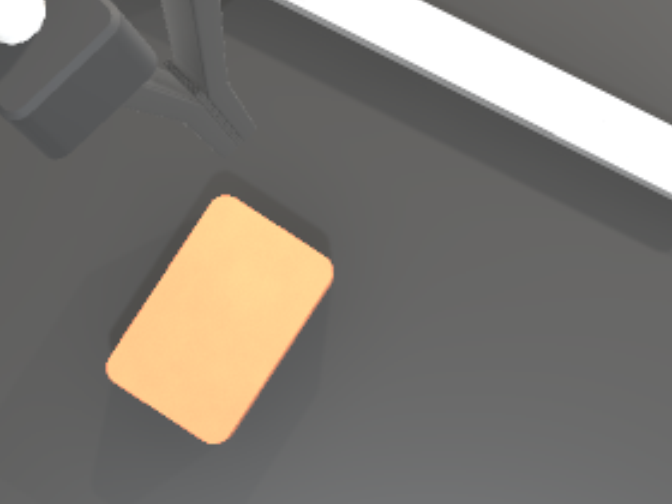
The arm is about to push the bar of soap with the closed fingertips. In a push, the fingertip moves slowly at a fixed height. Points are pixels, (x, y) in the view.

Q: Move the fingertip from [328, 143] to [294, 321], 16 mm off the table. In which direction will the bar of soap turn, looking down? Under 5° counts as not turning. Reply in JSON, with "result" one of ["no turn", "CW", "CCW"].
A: {"result": "CW"}

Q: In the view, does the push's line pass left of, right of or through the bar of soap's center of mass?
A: Right of it

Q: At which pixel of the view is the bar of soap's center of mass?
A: [222, 320]

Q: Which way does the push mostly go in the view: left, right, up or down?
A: down
